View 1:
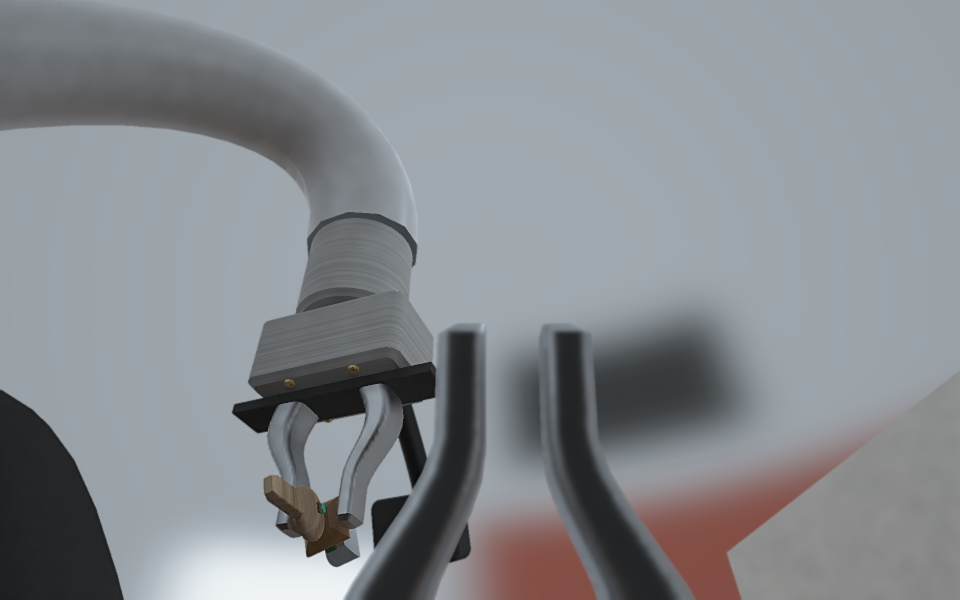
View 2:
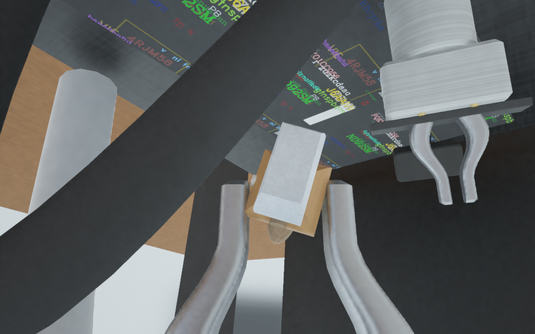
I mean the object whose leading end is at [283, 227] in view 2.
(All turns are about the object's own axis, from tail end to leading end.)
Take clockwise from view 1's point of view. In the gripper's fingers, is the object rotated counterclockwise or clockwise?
Counterclockwise
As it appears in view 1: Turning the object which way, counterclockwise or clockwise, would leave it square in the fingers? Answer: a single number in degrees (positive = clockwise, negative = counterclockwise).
17
